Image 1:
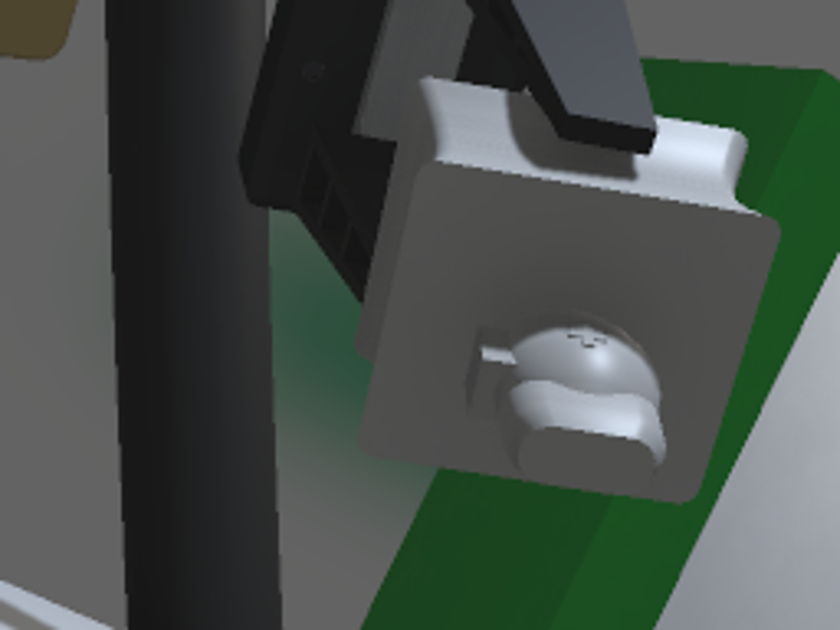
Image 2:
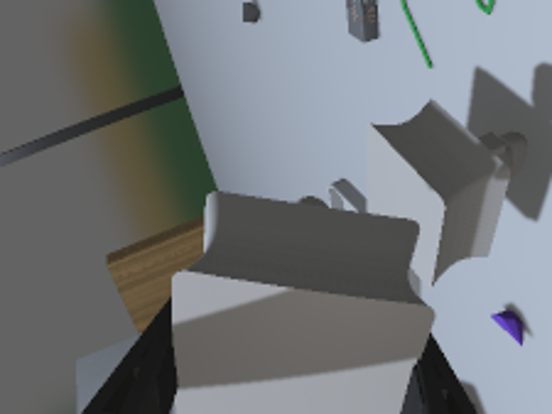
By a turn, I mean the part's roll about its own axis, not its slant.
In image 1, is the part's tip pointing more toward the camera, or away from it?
Toward
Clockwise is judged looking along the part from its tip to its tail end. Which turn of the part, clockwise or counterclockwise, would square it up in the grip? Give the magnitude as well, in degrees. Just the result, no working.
3.9° clockwise
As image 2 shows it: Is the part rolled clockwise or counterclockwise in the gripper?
Clockwise
